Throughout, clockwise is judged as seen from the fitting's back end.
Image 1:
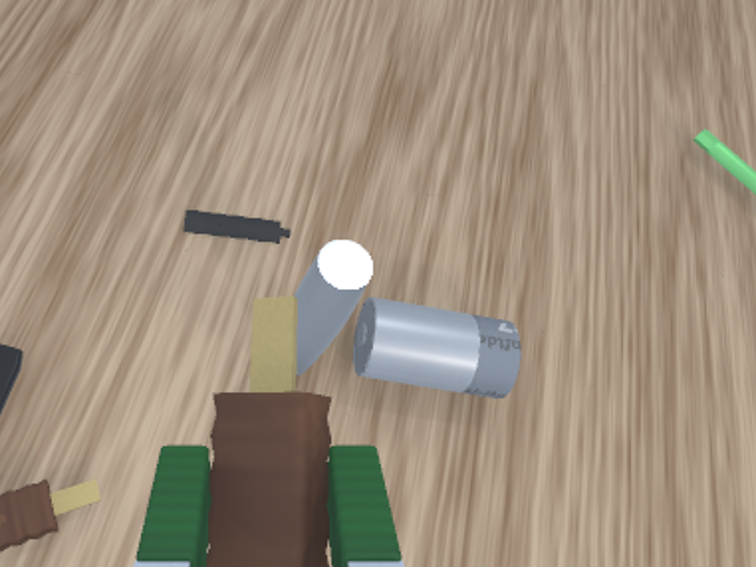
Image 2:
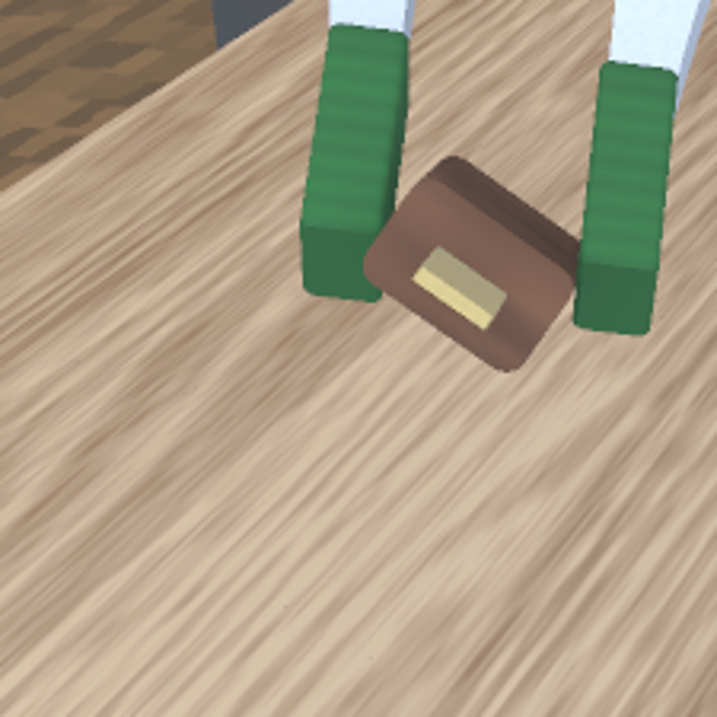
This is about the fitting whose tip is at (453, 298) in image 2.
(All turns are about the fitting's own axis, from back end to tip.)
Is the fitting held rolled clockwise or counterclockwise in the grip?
Counterclockwise

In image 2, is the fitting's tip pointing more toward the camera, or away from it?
Toward
